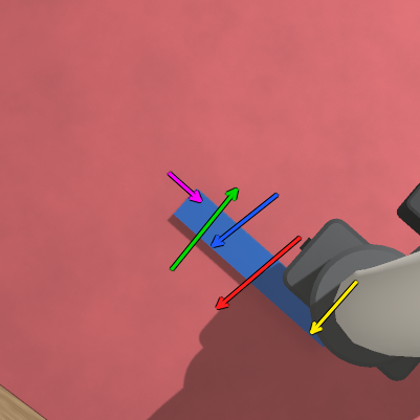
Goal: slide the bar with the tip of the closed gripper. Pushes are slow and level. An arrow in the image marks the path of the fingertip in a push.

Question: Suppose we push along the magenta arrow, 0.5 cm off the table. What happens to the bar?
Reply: It slides along with almost no turn.
